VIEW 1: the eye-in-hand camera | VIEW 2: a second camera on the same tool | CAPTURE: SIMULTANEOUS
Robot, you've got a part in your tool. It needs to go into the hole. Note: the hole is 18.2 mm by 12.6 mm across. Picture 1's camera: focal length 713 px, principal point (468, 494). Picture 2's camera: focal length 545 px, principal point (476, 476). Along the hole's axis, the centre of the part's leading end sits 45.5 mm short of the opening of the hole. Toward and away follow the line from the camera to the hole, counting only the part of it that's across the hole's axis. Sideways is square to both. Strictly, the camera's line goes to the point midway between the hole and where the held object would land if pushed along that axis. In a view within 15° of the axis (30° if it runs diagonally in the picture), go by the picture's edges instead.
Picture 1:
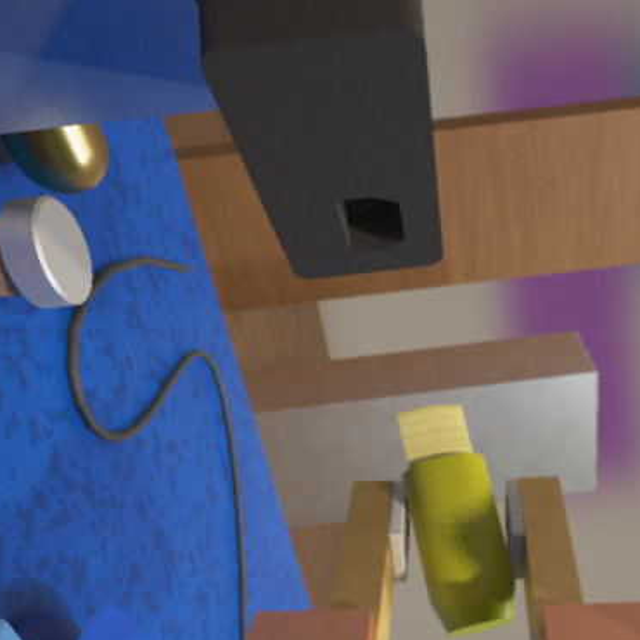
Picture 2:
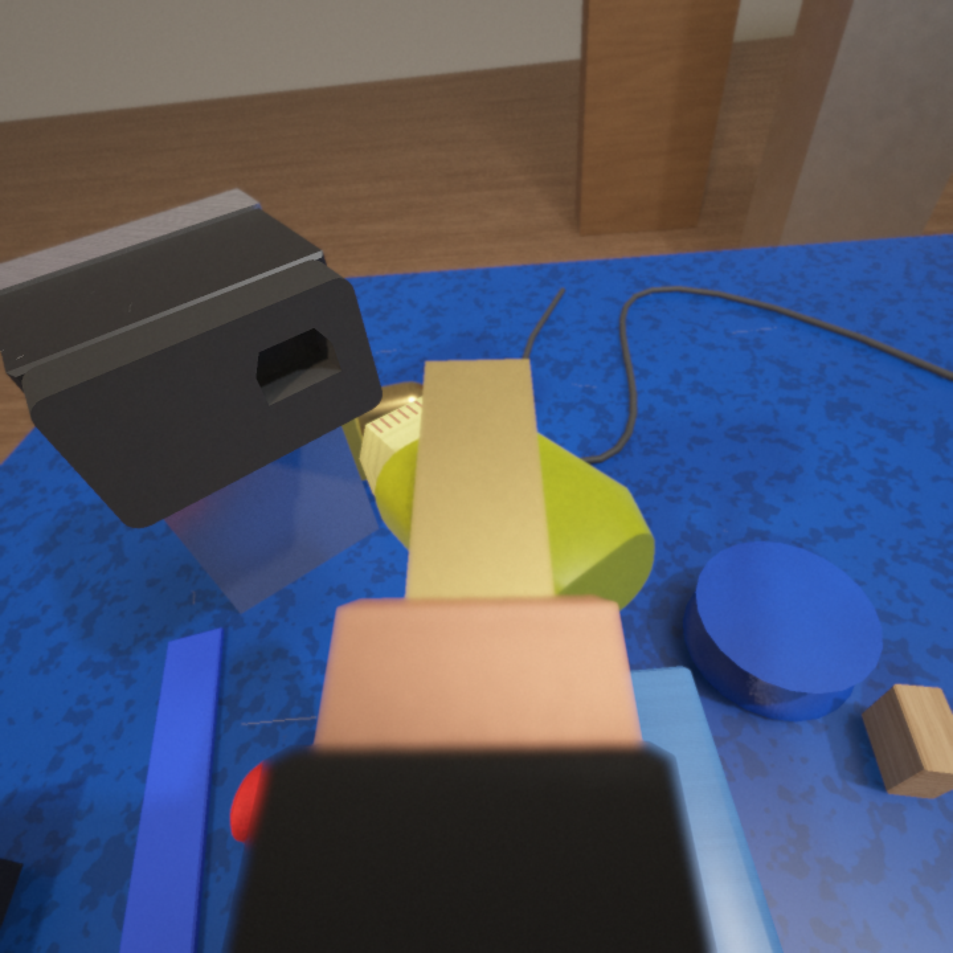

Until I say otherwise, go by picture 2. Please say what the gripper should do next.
Tilt the part's tail end 6.3 deg farther from the camera, pivoting on its tip. Shift the part 4.8 mm down in the image and 6.0 mm farther from the camera. Then guide it straight in.
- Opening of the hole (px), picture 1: (372, 225)
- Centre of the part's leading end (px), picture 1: (431, 422)
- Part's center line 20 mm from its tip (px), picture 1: (453, 516)
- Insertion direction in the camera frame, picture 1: [-0.12, -0.96, 0.25]
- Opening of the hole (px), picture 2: (297, 364)
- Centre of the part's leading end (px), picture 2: (409, 438)
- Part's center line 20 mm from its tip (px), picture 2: (482, 498)
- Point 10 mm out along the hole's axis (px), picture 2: (316, 384)
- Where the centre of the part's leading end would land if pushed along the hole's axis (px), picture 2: (294, 331)
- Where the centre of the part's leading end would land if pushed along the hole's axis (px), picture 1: (408, 227)
